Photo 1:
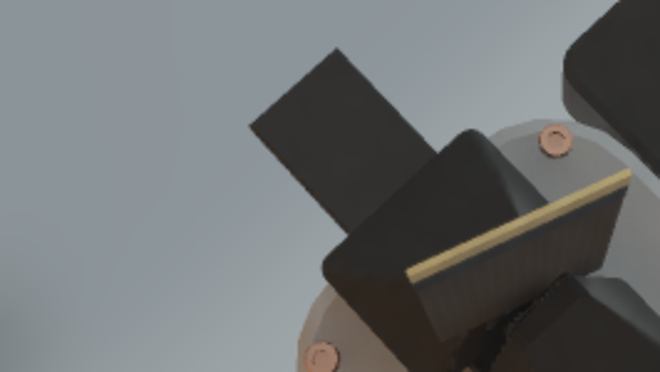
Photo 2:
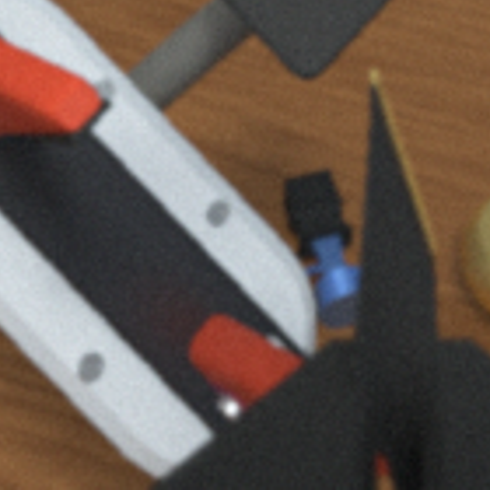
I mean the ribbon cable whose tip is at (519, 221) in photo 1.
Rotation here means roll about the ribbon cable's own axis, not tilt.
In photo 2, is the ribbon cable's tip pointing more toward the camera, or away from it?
Away

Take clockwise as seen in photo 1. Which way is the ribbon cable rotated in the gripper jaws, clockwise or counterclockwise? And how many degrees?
18.7° clockwise

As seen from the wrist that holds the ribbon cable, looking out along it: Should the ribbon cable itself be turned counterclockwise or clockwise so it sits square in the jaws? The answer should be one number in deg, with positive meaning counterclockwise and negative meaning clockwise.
-18.7

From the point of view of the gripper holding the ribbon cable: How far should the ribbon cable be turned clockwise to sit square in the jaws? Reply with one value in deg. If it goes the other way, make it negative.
18.7
